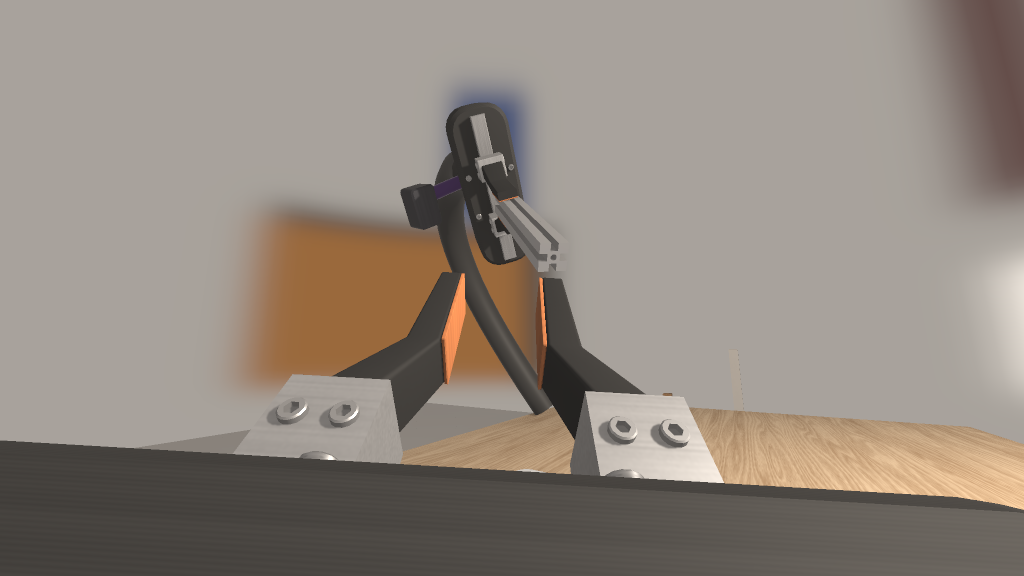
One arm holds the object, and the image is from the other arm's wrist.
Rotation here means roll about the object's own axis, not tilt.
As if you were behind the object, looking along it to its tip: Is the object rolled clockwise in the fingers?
no

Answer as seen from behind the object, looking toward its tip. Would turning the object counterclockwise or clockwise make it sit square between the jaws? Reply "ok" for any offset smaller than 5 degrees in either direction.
clockwise

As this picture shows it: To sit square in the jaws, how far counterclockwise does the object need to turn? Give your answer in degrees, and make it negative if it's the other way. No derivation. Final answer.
15

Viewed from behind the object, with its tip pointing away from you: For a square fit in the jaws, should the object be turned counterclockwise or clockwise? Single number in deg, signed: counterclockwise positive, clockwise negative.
-15
